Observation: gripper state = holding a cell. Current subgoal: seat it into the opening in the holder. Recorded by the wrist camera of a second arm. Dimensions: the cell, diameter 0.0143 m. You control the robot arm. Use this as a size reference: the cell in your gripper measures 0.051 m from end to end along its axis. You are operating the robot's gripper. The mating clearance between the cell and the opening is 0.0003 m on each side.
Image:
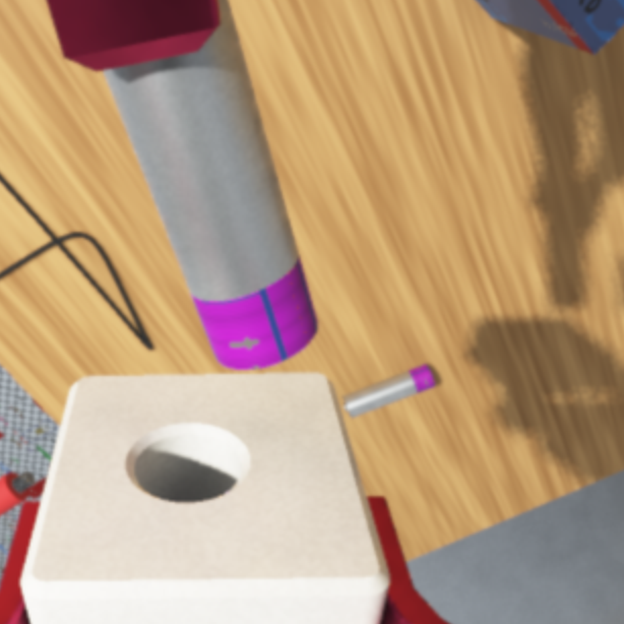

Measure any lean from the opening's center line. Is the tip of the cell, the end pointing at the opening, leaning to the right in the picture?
Yes
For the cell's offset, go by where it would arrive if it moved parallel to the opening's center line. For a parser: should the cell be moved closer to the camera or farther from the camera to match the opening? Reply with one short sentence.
It should be moved closer to the camera.
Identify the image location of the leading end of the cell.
(266, 339)
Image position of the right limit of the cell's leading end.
(318, 324)
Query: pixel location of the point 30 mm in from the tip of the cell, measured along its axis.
(189, 110)
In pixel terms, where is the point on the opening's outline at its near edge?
(184, 497)
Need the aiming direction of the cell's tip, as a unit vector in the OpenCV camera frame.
[0.34, 0.74, 0.58]
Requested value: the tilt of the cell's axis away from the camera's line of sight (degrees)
60 degrees
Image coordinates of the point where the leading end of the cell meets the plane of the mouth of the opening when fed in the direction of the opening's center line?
(262, 423)
